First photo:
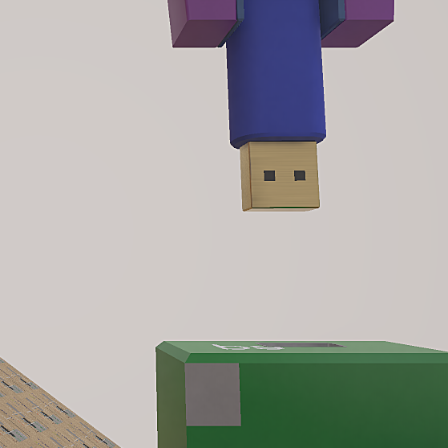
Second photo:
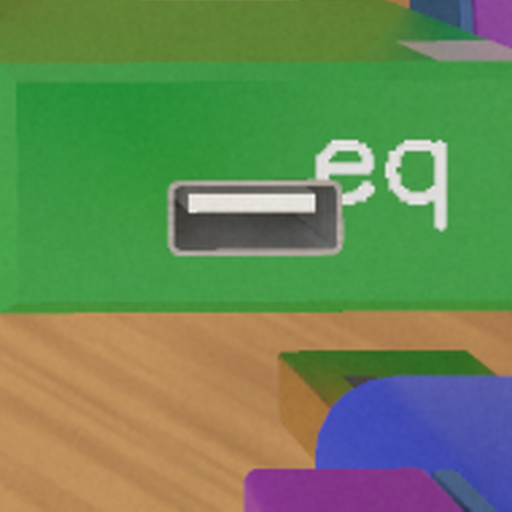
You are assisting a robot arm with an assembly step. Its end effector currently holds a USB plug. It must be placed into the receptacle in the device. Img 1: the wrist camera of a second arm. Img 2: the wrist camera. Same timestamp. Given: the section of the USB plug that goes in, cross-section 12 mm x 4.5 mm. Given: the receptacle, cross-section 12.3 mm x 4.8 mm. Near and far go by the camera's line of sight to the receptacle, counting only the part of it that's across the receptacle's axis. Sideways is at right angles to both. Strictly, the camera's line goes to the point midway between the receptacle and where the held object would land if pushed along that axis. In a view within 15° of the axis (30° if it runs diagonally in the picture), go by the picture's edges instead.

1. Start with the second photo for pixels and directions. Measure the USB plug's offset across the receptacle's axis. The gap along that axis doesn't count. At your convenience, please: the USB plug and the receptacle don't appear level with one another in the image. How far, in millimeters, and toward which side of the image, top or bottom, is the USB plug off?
Toward the bottom, 4.3 mm

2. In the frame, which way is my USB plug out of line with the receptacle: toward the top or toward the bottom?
bottom
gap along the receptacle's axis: 23.0 mm
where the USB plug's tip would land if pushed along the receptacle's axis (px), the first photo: (286,342)
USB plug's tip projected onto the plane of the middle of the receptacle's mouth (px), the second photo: (259,274)
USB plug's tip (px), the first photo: (280,210)
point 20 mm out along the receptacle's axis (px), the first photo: (294,224)
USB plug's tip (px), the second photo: (372,384)
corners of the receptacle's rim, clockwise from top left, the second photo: (173,186), (336,185), (336,249), (173,249)
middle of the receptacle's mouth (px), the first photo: (299,345)
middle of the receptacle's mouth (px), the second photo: (255,217)
